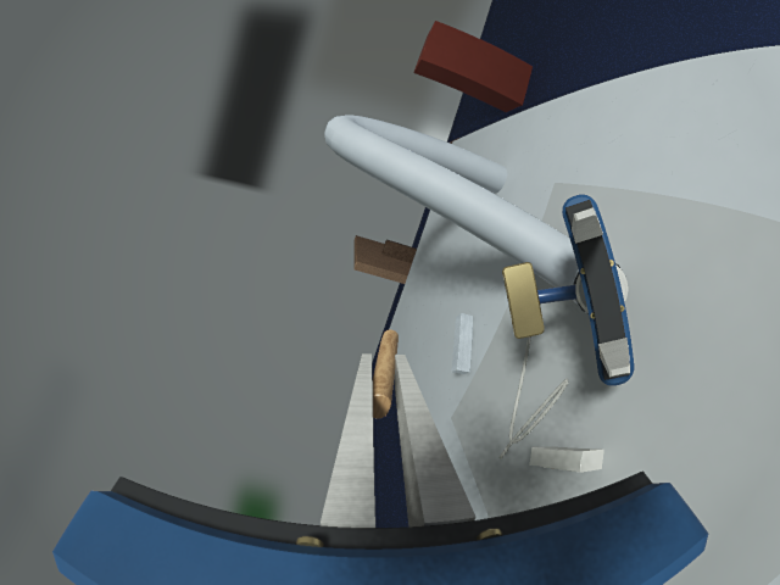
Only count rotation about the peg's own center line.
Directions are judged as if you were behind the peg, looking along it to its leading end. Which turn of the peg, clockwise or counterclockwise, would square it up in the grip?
counterclockwise

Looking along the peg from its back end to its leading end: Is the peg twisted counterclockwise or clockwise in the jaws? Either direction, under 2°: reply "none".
clockwise

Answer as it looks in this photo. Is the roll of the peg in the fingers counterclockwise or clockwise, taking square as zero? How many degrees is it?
clockwise, 15°
